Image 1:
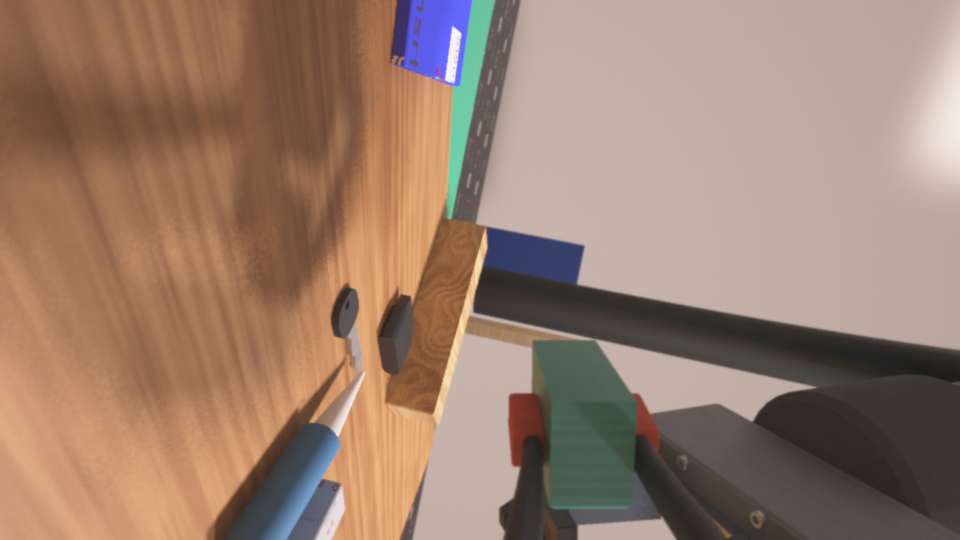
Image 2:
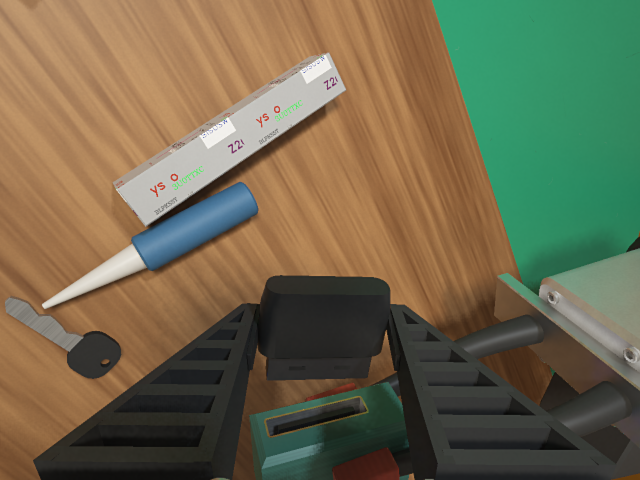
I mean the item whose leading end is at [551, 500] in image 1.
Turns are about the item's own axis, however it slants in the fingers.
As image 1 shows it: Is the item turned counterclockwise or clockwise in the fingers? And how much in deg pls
9° clockwise
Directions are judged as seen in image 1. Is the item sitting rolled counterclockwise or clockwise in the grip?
Clockwise
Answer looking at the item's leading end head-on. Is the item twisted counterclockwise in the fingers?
No
